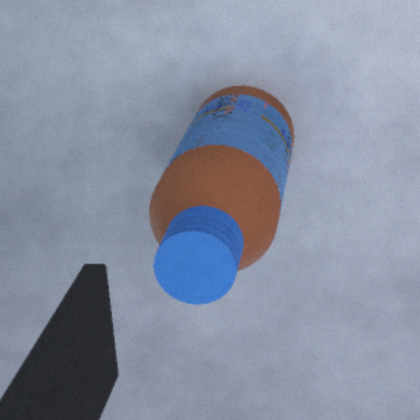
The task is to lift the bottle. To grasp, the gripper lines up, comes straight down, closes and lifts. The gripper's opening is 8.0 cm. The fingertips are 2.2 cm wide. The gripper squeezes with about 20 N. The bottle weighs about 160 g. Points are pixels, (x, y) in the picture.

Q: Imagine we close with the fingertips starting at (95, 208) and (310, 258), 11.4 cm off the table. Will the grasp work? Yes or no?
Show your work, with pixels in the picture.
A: Way in: clear.
The fingers overlap it by 2.6 cm from their tips.
Width at the pads: 3.0 cm
Once gripped, the pads press on it about 30° from head-on.
Weight: about 160 g
Center of mass: (227, 180), 0.0 cm horizontally from the middle of where it's gripped
The pads can hold that.
Answer: Yes
